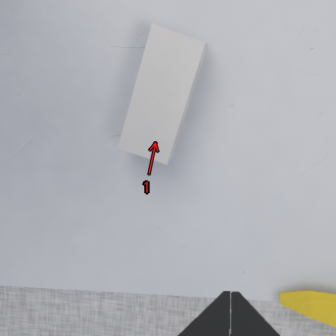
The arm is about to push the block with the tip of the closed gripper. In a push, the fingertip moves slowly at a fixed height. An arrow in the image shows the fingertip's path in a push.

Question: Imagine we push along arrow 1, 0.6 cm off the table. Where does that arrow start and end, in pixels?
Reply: From (149, 174) to (155, 142)

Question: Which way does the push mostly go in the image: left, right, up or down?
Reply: up

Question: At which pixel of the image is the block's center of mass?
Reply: (163, 95)

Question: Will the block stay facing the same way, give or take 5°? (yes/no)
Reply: yes
